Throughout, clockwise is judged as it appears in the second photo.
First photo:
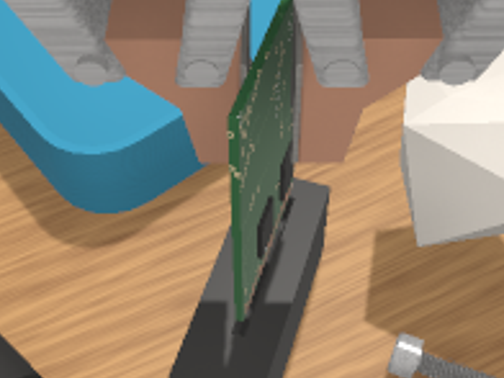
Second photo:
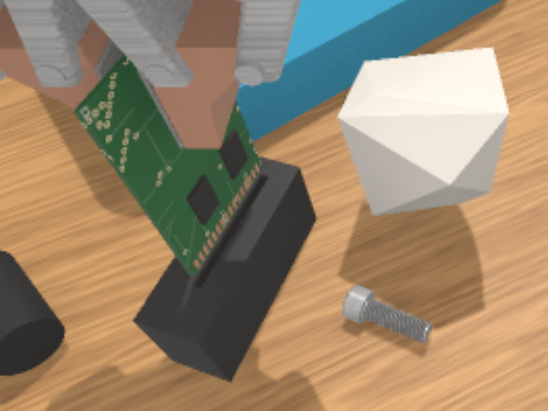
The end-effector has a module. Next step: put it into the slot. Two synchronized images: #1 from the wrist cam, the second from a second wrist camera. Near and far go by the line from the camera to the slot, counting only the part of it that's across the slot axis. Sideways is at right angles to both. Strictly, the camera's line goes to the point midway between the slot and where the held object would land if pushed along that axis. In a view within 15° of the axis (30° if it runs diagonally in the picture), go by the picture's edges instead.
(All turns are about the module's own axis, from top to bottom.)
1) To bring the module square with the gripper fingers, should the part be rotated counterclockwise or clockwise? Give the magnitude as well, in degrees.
17 degrees counterclockwise
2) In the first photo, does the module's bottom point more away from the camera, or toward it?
away
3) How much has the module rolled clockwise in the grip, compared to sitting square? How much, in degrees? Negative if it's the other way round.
17
